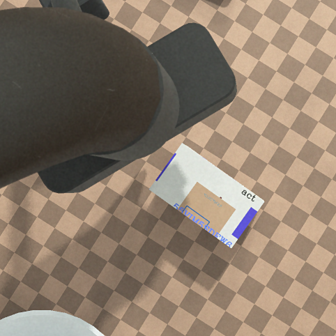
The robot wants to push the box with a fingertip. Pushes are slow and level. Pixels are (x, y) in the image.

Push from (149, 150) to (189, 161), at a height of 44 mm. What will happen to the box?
It slides, and turns clockwise by about 15° (seen from above).
